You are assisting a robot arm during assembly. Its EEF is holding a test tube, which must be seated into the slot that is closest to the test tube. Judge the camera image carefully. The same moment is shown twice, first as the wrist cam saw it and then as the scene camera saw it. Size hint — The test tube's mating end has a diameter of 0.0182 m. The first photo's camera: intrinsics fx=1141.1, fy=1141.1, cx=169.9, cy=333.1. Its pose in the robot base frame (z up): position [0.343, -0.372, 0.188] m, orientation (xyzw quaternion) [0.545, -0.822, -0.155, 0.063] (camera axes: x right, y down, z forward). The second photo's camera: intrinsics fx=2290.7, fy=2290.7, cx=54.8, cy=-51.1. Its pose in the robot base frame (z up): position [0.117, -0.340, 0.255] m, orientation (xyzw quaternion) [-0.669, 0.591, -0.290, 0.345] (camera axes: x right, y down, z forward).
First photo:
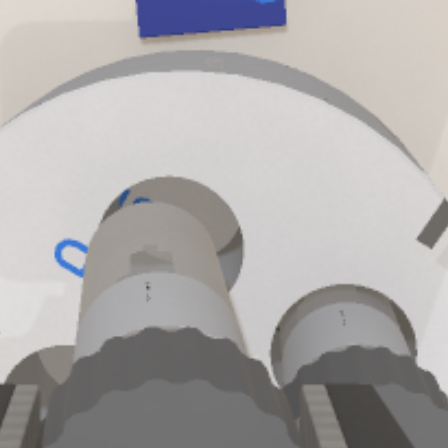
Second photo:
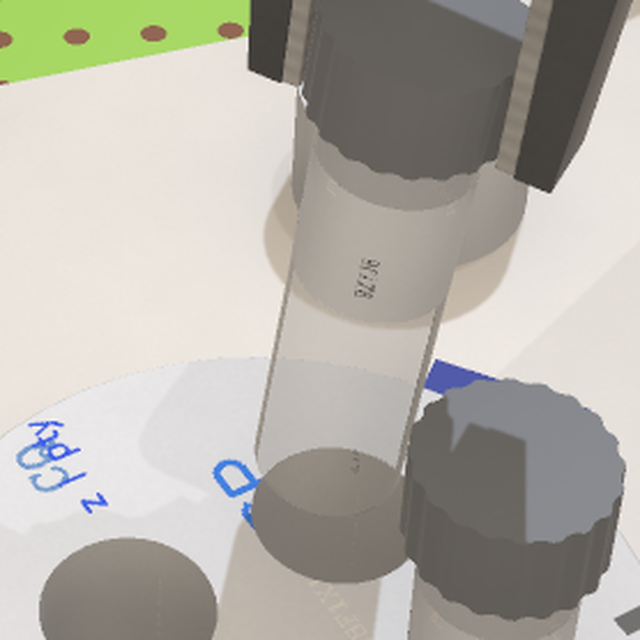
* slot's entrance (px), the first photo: (169, 249)
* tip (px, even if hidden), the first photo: (151, 264)
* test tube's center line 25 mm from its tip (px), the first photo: (156, 321)
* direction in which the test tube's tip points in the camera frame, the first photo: [-0.04, -0.32, 0.95]
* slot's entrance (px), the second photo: (337, 513)
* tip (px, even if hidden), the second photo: (326, 461)
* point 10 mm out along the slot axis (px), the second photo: (341, 460)
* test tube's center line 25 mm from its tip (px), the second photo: (357, 326)
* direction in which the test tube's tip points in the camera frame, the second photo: [-0.07, 0.77, 0.63]
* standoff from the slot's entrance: 8.5 mm
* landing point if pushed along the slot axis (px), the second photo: (323, 507)
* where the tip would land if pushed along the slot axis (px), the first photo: (155, 249)

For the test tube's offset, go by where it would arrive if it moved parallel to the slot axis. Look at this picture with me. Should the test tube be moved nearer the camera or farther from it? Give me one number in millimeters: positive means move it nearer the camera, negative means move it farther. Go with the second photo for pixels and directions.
+0.8 mm

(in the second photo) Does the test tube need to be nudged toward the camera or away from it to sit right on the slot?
Toward it

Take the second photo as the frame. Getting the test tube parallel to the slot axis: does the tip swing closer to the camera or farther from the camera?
closer

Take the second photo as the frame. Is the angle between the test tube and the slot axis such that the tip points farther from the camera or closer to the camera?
farther

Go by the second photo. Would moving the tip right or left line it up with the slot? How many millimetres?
1.8 mm right

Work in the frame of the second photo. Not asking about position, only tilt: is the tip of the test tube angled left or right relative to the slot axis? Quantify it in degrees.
5° left

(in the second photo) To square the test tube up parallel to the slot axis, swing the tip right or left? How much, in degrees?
5° right

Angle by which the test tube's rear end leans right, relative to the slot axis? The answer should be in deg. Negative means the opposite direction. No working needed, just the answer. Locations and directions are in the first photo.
6

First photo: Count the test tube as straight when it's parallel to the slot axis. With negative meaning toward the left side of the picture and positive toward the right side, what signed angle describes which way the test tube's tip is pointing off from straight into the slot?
-6°
